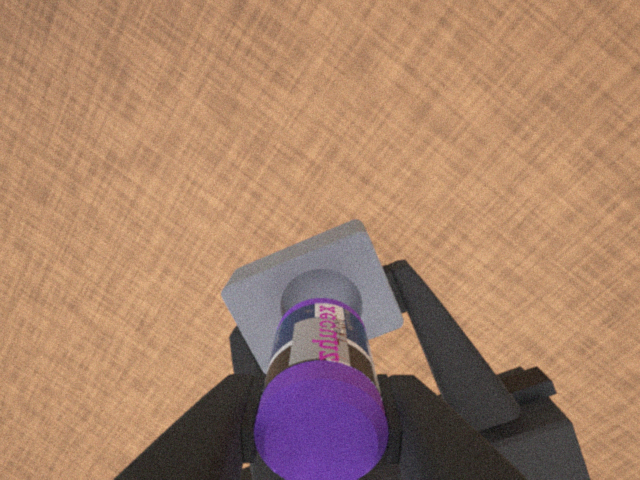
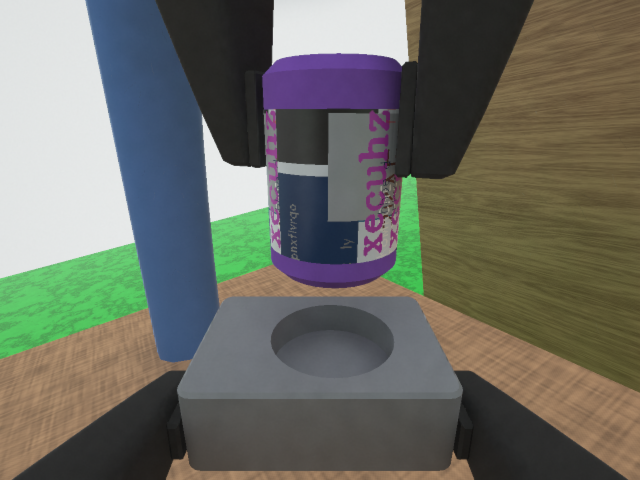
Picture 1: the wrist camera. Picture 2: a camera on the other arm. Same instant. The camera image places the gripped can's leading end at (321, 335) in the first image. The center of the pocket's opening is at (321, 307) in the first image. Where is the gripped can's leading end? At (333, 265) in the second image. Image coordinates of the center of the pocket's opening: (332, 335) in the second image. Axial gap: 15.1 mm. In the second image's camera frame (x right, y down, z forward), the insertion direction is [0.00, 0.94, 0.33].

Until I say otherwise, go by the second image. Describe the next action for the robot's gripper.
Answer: It's lined up and straight, so slide it straight in.
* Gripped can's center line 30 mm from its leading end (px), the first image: (321, 428)
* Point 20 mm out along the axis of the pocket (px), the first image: (321, 346)
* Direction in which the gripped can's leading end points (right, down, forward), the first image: [0.00, -0.28, 0.96]
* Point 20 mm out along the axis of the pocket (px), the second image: (333, 240)
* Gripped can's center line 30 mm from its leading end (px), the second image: (335, 87)
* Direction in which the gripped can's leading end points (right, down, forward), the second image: [0.00, 0.94, 0.33]
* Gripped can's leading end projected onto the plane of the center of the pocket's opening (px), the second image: (332, 335)
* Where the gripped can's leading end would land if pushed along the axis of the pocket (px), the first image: (321, 307)
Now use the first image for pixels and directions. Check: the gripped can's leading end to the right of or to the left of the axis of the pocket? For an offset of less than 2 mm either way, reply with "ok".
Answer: ok
